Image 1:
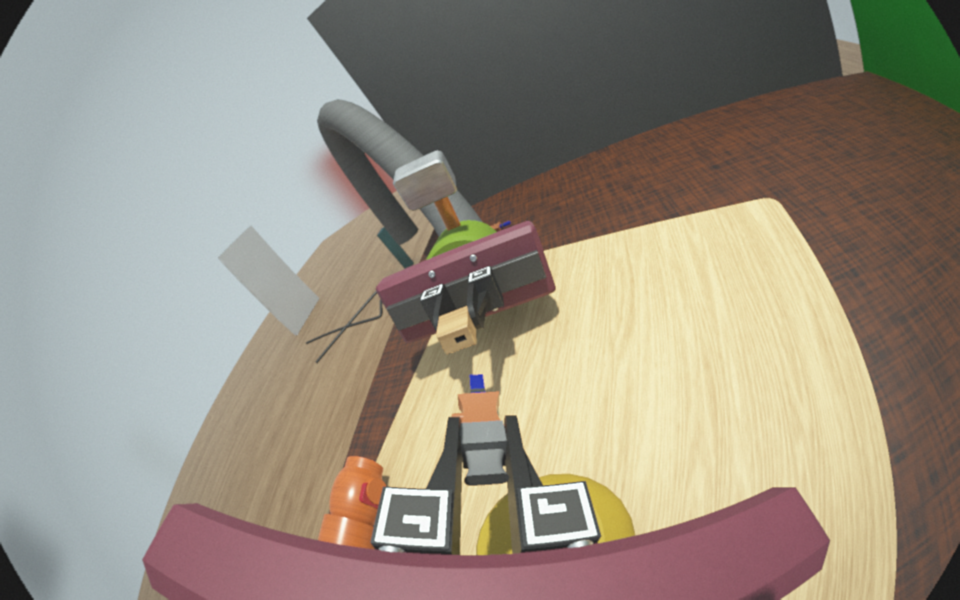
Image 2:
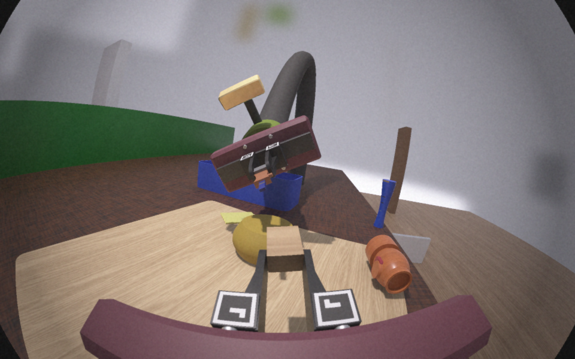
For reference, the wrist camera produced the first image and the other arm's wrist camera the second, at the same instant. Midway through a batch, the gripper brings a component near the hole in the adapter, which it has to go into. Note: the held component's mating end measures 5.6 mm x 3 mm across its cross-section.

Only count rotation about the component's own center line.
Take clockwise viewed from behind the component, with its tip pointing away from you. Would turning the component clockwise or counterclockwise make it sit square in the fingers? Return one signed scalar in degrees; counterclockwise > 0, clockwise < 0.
0
